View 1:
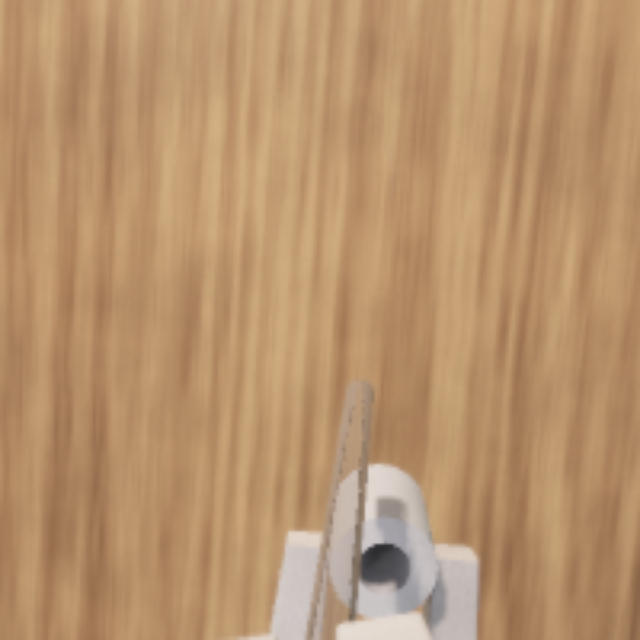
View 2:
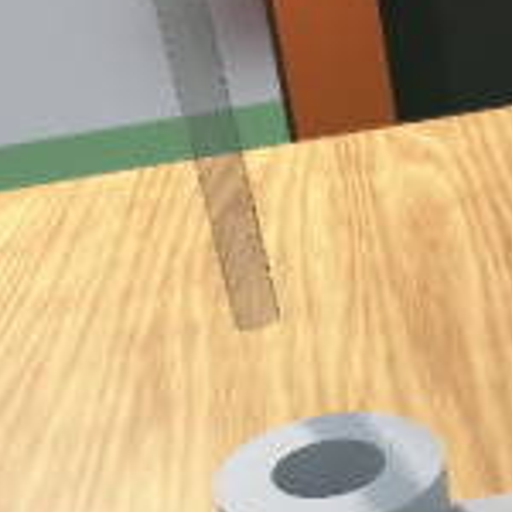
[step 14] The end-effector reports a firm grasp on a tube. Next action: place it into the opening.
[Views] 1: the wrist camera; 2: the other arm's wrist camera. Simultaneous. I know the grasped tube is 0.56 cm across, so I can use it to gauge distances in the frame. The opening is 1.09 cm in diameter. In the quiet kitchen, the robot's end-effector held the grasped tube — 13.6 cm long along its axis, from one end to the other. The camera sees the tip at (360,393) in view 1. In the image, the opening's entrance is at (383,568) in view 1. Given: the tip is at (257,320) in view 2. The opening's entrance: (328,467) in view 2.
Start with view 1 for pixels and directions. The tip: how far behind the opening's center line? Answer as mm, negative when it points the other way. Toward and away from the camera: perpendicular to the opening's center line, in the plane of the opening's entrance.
-36.9
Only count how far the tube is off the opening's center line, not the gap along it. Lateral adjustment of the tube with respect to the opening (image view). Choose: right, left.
Right
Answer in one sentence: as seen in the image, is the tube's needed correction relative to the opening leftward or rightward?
Its needed correction is rightward.
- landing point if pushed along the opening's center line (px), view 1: (359,392)
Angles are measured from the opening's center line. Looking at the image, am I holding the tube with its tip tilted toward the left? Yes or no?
No
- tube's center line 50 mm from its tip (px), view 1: (350,475)
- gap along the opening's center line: 0.9 mm
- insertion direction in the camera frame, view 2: [0.14, 0.93, 0.34]
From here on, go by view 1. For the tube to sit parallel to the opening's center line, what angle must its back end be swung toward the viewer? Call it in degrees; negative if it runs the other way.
1
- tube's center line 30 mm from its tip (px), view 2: (199,78)
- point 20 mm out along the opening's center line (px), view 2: (295,271)
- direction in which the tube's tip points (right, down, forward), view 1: [0.04, -0.23, 0.97]
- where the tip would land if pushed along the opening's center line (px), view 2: (259,326)
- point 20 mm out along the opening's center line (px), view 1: (387,608)
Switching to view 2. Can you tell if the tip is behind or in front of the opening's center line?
behind
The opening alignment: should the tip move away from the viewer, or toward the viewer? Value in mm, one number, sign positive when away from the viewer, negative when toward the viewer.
-36.7
